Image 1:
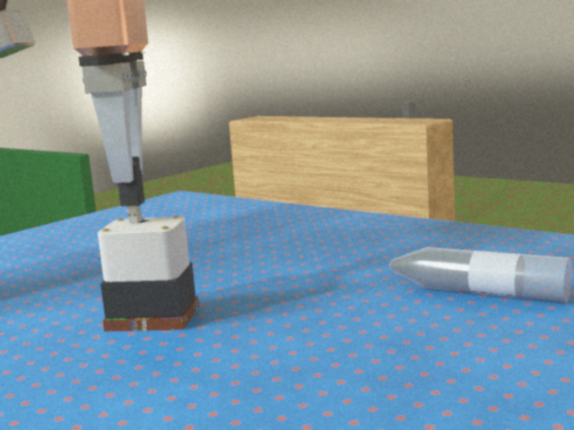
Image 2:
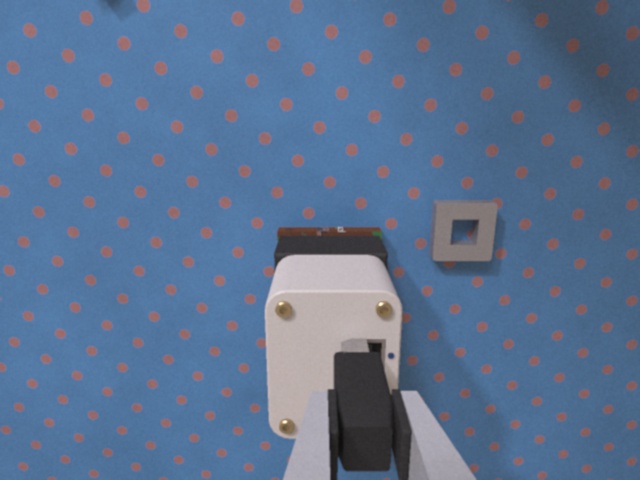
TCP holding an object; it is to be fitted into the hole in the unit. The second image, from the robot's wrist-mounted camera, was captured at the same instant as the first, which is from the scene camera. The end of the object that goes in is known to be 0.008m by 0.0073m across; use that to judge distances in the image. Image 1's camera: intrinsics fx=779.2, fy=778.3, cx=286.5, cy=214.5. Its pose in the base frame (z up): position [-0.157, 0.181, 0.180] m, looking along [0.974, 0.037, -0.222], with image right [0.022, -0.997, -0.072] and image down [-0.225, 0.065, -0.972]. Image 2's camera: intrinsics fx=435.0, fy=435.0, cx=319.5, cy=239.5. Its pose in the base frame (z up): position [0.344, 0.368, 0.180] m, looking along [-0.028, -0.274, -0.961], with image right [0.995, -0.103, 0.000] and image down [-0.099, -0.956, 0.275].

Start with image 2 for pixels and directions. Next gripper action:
Shift the object 4.1 mm right and 2.9 mm away from the camera. Then push it straight in.
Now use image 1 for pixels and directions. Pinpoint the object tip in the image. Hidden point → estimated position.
(134, 221)
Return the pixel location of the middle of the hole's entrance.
(140, 221)
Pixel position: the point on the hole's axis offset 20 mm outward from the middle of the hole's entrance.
(136, 192)
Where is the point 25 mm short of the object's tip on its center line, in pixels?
(130, 185)
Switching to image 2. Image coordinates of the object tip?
(353, 350)
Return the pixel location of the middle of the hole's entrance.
(368, 355)
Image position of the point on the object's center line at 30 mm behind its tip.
(363, 419)
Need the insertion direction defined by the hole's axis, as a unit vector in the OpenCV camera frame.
[0.00, -0.28, 0.96]
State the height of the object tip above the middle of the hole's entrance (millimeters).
0.7 mm
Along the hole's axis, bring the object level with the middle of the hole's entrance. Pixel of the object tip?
(353, 349)
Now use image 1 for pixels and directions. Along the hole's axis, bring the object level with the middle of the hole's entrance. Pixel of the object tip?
(135, 223)
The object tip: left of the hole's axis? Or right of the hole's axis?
Left
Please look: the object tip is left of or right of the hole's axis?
Left
